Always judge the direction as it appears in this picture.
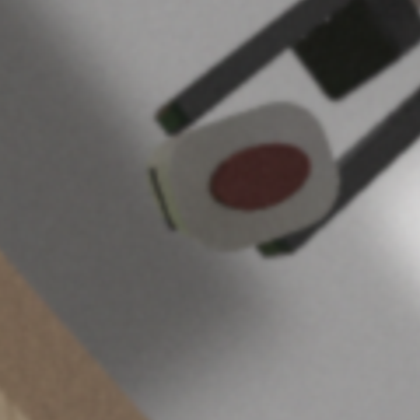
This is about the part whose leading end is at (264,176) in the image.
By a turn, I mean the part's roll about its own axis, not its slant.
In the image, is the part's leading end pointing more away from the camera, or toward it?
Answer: toward

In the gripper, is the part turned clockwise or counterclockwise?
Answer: clockwise

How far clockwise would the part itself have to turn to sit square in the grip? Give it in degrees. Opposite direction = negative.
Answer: -19
